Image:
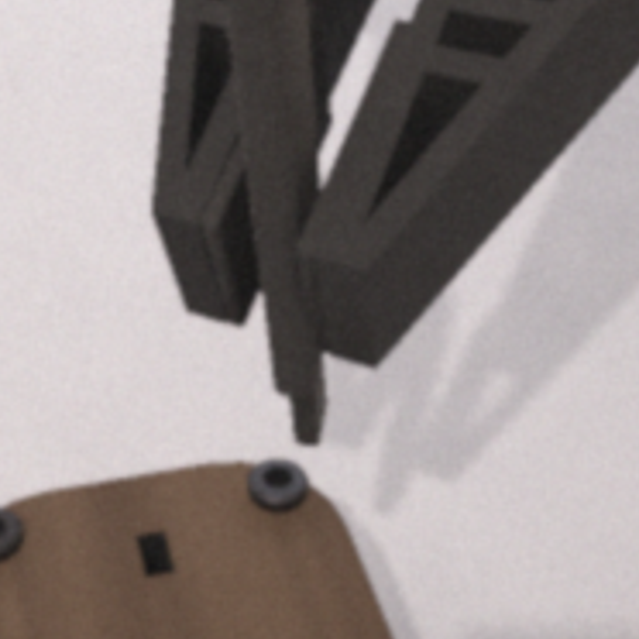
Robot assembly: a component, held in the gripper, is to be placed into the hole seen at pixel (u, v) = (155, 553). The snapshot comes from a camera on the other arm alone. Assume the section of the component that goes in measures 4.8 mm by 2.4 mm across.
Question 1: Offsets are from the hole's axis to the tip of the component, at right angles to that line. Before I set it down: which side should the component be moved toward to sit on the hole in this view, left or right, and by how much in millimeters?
Left, 14.9 millimeters
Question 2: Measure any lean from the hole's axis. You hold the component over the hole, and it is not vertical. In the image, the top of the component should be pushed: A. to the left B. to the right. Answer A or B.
B
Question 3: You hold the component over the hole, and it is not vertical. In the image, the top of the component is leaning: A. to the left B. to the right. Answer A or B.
A
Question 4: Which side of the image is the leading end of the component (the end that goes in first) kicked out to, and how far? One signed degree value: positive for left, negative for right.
-5.7°
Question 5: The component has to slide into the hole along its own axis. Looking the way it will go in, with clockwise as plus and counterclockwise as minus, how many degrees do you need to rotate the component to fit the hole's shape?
-25.0°
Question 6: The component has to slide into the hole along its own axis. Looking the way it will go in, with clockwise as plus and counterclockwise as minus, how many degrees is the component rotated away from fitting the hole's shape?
+25.0°
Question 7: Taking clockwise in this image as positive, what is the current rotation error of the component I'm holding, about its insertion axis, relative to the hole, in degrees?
+25.0°
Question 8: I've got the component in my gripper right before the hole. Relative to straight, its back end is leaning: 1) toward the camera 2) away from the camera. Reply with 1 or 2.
1
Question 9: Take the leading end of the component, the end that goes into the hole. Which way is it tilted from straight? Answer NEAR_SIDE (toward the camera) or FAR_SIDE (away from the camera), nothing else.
FAR_SIDE
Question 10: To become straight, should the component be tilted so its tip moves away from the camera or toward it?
It should be tilted so its tip moves toward the camera.
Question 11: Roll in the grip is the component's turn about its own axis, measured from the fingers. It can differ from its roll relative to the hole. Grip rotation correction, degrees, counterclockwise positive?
-12.4°
